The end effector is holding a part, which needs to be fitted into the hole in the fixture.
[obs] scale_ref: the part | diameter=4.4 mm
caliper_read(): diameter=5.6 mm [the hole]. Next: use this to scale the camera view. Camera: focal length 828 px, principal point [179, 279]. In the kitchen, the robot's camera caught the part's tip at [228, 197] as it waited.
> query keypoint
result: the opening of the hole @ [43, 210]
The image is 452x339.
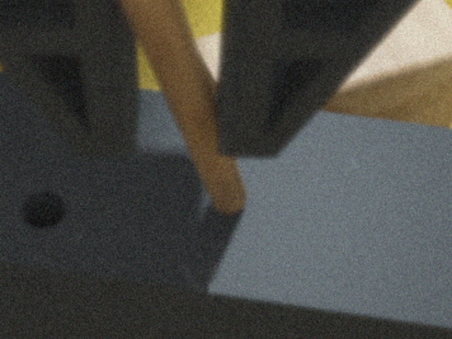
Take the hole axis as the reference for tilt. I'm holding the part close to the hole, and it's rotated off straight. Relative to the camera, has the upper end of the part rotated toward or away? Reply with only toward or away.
toward
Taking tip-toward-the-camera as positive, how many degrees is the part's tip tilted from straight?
-14 degrees
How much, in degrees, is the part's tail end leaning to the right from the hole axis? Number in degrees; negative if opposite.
-13
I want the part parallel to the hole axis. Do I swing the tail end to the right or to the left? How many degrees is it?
13° right
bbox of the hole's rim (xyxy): [21, 192, 66, 228]
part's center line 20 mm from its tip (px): [199, 123]
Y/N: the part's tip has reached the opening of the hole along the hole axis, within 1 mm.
yes
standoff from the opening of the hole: 0.9 mm
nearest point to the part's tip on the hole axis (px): [42, 205]
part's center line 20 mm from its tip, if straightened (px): [240, 78]
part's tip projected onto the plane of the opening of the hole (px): [228, 201]
